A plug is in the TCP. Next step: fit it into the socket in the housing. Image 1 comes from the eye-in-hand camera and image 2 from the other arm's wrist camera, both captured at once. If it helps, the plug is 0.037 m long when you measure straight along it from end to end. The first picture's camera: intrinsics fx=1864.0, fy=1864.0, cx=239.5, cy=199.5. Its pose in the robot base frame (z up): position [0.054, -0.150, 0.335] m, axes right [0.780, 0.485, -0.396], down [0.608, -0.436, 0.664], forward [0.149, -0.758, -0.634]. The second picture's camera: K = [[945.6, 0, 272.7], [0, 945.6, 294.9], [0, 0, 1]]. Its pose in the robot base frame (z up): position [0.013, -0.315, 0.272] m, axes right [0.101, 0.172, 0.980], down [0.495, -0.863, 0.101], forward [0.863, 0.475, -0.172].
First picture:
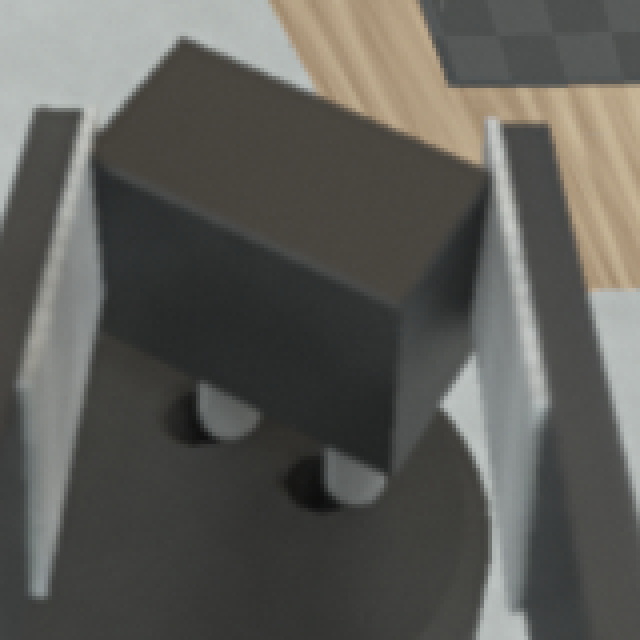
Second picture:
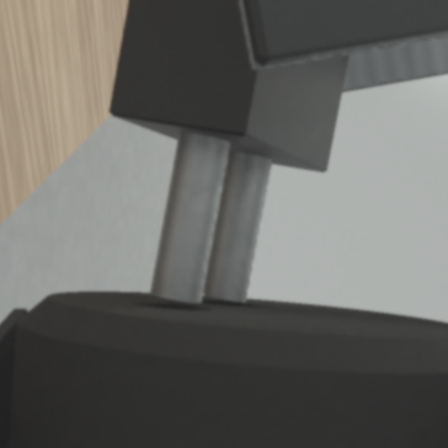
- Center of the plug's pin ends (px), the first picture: (291, 446)
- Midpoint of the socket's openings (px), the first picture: (258, 445)
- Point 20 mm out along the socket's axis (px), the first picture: (261, 284)
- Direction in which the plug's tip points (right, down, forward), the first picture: [0.03, 0.62, 0.78]
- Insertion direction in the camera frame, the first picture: [0.00, 0.70, 0.72]
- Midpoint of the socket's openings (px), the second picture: (200, 304)
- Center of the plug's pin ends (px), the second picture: (201, 297)
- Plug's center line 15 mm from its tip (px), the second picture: (229, 146)
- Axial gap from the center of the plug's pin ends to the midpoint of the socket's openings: 0.5 mm
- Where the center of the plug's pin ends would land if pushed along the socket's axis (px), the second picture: (200, 302)
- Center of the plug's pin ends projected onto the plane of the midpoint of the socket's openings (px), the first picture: (291, 449)

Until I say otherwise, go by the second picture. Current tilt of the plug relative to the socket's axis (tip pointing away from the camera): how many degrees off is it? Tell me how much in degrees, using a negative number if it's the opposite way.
+1

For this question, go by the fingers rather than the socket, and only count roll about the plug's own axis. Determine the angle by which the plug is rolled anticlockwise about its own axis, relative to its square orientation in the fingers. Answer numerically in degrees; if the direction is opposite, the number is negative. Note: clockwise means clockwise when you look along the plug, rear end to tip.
-30

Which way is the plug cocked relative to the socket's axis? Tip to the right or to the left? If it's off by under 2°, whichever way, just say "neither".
Left

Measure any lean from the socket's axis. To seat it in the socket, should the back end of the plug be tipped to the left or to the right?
left

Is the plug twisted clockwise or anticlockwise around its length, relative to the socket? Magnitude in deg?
Anticlockwise, 1°

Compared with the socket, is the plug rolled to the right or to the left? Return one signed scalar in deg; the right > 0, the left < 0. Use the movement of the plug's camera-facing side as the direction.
+1
